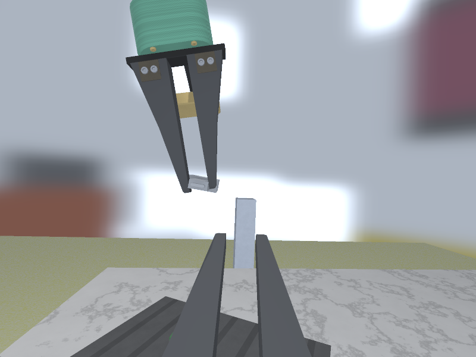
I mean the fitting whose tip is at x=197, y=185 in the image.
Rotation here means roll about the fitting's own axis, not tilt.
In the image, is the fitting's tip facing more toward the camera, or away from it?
Toward
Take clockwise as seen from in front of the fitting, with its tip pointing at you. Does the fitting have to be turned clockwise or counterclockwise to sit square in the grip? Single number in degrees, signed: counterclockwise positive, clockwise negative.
19.8
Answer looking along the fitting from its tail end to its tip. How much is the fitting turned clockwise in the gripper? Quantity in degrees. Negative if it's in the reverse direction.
-19.8
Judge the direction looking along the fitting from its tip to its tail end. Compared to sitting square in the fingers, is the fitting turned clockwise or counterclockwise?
Clockwise
